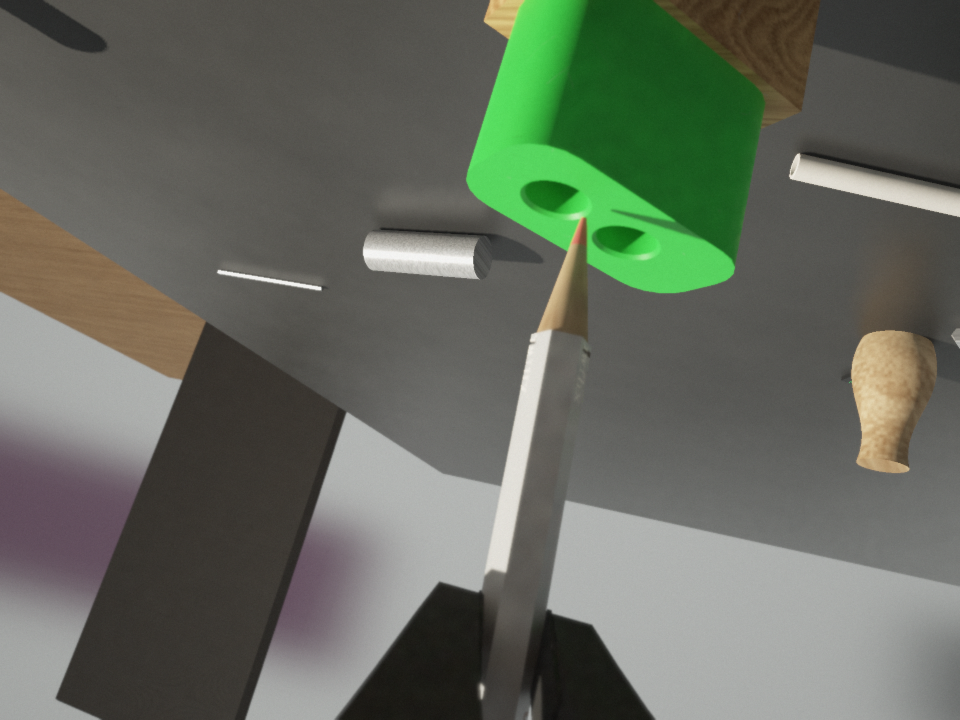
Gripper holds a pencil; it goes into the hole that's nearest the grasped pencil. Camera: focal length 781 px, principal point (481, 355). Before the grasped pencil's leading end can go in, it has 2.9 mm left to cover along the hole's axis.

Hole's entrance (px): (555, 200)
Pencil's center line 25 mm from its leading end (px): (559, 351)
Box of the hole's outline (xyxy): [523, 182, 587, 217]
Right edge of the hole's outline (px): (587, 208)
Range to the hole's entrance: 14.4 cm
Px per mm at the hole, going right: 5.6
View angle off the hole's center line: 61°
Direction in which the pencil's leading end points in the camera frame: [0.20, -0.94, 0.28]
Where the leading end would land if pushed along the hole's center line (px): (587, 204)
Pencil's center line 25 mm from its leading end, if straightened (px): (550, 348)
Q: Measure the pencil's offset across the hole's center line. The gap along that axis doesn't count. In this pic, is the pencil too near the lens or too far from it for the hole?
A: Too near
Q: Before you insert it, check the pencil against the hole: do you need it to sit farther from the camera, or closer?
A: Farther
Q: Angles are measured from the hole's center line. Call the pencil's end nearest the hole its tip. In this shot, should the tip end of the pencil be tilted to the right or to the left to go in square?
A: It should be tilted to the right.
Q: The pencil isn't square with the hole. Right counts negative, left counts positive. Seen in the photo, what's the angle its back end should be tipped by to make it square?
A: 4°
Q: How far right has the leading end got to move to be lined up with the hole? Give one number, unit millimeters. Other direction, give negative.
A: -5.7
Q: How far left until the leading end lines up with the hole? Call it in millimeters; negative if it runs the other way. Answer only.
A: 5.7
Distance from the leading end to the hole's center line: 5.9 mm
